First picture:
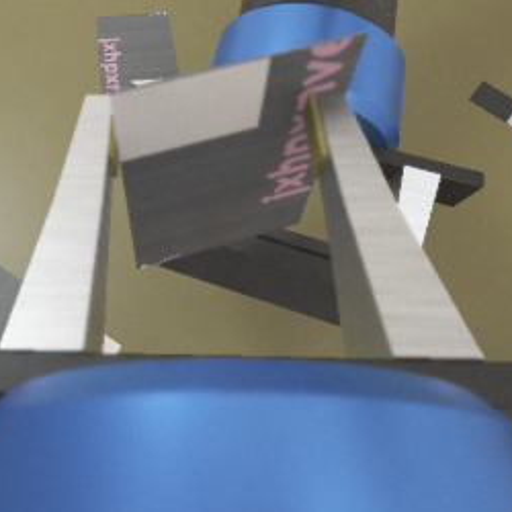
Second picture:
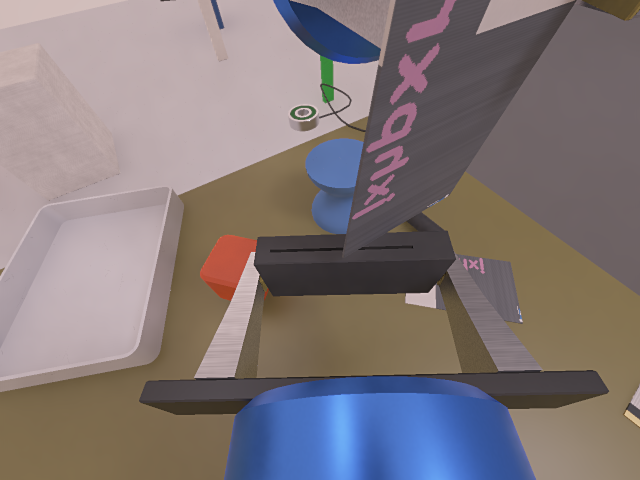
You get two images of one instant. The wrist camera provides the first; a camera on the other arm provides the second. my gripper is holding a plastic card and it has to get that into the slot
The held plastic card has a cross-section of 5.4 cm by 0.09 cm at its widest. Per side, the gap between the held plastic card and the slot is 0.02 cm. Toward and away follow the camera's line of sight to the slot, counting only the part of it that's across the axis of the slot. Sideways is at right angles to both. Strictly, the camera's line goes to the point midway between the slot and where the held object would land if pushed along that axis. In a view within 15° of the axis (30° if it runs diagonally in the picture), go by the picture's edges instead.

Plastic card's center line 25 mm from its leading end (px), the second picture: (422, 176)
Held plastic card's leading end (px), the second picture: (399, 223)
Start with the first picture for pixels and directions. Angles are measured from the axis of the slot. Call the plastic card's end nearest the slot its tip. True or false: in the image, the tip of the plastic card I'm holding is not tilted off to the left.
True
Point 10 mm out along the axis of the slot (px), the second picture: (340, 234)
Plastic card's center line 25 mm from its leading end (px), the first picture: (223, 207)
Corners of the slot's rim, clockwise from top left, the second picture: (272, 249), (409, 245), (410, 248), (272, 252)
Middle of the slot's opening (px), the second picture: (340, 249)
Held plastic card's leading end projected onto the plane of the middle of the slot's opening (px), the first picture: (217, 248)
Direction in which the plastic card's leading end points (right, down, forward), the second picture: [-0.02, 0.52, 0.85]
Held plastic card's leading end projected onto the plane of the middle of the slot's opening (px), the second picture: (398, 228)
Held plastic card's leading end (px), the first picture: (219, 245)
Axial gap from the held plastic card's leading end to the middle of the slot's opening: 3.1 mm
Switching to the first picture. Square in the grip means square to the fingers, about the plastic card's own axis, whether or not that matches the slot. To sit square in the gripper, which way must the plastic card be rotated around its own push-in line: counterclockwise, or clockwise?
It must be rotated clockwise, by 17 degrees.
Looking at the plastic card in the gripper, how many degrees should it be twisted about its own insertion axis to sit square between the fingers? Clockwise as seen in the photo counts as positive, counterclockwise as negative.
17°
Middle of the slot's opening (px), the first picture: (293, 246)
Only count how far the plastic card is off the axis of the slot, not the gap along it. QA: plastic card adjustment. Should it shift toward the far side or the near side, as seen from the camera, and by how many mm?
Far side, 13.0 mm
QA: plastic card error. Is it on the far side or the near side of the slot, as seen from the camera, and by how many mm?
Near side, 13.0 mm
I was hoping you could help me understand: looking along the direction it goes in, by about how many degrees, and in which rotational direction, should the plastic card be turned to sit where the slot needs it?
33° clockwise
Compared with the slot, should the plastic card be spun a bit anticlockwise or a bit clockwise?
clockwise
